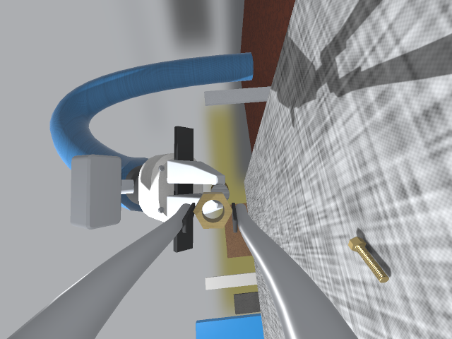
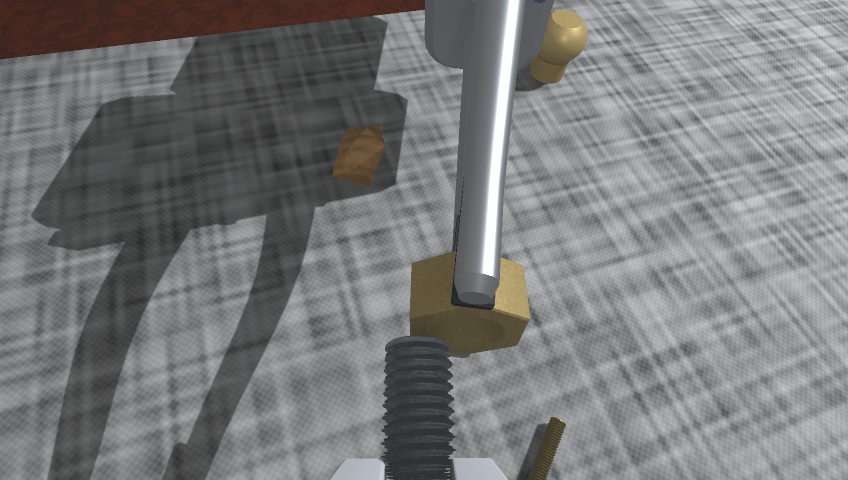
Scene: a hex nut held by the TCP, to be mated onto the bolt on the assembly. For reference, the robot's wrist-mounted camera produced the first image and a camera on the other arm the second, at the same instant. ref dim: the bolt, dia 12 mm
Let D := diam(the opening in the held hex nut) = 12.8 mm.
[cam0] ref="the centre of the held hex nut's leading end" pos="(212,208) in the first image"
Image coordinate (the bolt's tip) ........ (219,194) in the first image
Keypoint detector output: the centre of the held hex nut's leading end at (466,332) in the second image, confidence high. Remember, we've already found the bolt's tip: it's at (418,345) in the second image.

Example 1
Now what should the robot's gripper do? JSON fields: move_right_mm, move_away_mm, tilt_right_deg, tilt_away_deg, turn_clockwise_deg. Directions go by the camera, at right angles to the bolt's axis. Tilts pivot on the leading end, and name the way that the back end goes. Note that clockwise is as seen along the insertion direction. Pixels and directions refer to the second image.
{"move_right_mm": -8.4, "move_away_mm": 3.9, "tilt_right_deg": -1, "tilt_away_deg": -3, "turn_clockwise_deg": 0}
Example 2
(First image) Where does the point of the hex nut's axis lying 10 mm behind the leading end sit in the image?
(213,211)
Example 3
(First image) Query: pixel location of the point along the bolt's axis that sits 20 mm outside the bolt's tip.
(220,197)
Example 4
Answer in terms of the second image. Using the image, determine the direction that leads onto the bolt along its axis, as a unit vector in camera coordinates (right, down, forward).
[0.00, 0.85, -0.52]
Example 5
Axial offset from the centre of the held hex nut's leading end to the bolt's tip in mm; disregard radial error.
0.8 mm
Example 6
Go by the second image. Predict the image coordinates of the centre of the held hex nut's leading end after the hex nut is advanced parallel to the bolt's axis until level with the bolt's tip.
(467,337)
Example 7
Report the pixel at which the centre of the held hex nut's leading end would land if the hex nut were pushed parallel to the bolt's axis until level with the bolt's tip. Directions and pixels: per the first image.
(212,207)
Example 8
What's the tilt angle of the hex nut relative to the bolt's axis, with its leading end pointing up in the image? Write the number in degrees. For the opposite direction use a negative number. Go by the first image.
1
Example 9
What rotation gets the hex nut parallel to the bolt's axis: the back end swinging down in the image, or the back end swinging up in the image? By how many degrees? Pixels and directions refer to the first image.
up, 1 deg
